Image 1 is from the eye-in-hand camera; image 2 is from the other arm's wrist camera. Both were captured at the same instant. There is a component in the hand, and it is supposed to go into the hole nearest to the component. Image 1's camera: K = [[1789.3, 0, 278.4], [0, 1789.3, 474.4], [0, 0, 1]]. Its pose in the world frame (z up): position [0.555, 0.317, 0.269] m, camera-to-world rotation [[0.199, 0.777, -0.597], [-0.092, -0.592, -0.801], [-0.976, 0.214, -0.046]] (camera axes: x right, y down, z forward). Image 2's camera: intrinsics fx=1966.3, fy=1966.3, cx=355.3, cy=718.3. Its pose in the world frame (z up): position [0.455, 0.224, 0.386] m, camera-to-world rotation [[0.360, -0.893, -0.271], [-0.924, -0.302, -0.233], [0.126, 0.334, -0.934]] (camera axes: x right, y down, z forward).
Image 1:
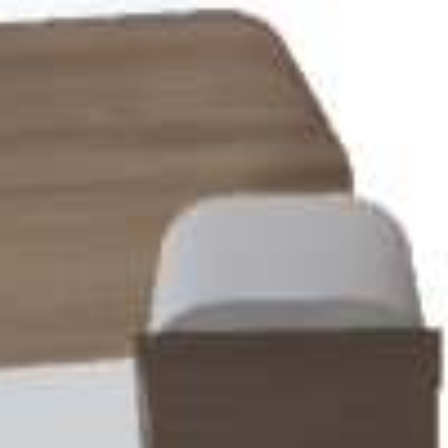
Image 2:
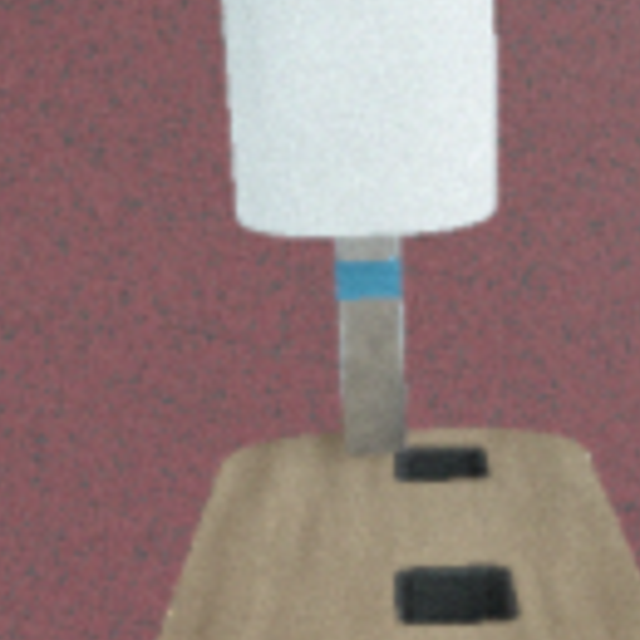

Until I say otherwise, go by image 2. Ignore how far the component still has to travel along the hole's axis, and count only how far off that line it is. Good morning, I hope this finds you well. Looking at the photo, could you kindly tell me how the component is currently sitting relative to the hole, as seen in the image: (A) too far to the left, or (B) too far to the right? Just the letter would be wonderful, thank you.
A

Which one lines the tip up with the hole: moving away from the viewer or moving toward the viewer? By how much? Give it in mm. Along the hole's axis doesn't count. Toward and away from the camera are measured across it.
Toward, 3.9 mm

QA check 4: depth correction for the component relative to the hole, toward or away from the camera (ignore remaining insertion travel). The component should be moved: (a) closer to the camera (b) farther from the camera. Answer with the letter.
a

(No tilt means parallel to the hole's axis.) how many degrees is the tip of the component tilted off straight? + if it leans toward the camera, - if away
-8°

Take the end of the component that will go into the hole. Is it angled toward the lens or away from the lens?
Away from the lens
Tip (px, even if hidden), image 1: (285, 215)
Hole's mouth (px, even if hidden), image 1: (243, 255)
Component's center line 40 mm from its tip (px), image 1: (289, 409)
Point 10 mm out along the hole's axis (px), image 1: (257, 297)
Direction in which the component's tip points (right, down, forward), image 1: [0.00, -0.48, 0.88]
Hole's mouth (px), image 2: (440, 462)
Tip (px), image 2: (375, 432)
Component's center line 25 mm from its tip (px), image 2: (360, 46)
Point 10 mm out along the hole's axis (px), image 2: (436, 309)
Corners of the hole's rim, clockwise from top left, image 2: (399, 448), (477, 445), (484, 478), (400, 481)
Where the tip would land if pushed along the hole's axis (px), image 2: (376, 452)
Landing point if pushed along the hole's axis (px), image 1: (283, 210)

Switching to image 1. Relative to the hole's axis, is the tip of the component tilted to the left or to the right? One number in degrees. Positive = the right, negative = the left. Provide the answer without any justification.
8
